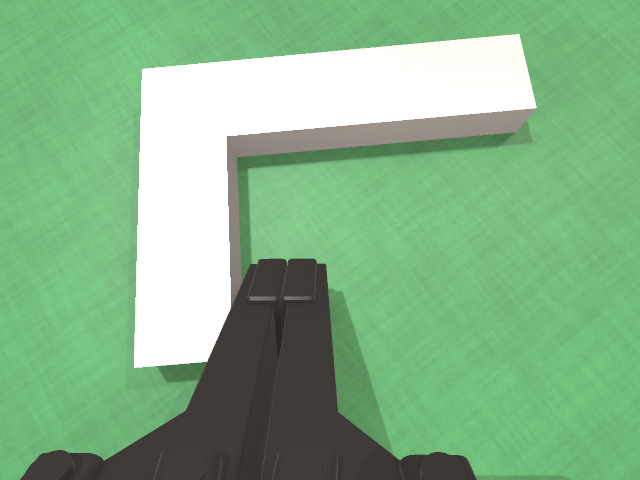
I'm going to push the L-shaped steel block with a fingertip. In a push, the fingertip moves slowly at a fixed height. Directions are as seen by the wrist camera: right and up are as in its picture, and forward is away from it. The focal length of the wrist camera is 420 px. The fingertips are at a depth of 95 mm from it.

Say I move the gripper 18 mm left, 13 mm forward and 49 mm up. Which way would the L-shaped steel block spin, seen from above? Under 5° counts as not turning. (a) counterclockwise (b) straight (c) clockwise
c
